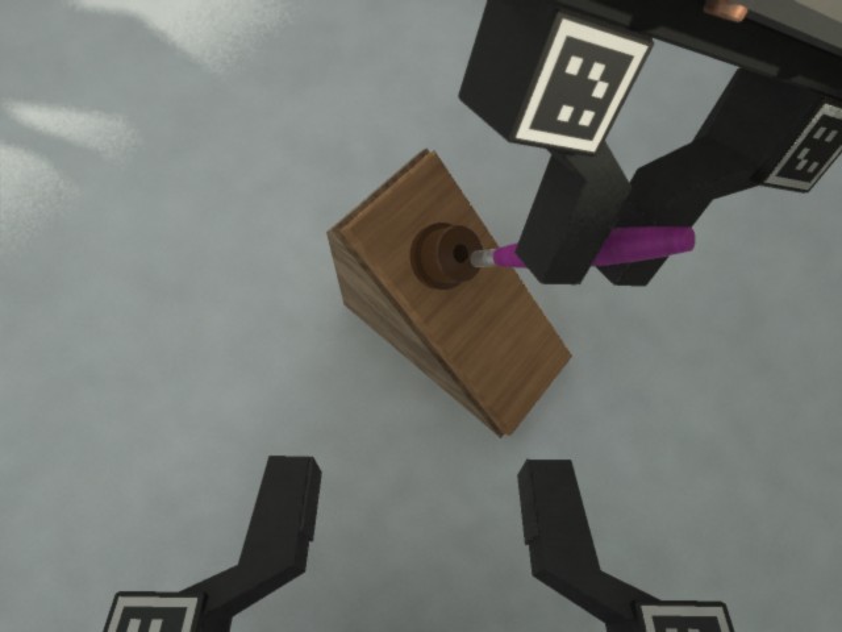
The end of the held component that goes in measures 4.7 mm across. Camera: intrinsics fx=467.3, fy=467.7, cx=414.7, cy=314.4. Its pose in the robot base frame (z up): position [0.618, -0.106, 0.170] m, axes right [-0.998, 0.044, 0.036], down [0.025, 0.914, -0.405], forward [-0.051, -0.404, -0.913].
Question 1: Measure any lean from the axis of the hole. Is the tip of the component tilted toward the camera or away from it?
toward
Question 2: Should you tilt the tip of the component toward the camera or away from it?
away
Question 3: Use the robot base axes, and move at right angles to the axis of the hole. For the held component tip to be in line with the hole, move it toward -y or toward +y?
-y
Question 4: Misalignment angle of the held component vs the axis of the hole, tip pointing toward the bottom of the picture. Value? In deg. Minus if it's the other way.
-1
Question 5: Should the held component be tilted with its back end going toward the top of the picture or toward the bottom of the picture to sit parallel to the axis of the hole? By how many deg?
Up, 1°
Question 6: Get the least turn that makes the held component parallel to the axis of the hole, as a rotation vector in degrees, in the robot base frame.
[0, 8, -4]
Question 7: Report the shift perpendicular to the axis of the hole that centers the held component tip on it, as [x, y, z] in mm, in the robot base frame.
[2.2, -1.2, 1.8]
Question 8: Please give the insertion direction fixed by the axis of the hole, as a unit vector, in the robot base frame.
[0.42, -0.41, -0.81]
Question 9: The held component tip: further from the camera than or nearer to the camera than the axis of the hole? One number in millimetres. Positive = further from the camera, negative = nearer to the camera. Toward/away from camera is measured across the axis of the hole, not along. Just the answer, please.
2.2
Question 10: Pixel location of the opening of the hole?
(461,253)
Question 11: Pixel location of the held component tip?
(475,259)
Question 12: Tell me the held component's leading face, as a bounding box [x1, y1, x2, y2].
[470, 252, 480, 266]
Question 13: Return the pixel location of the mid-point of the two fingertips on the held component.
(581,269)
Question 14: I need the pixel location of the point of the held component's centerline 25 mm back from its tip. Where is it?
(547,252)
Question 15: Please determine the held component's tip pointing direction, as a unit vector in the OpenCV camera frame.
[-0.60, -0.03, 0.80]
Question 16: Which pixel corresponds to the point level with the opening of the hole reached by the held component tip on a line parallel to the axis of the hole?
(468,260)
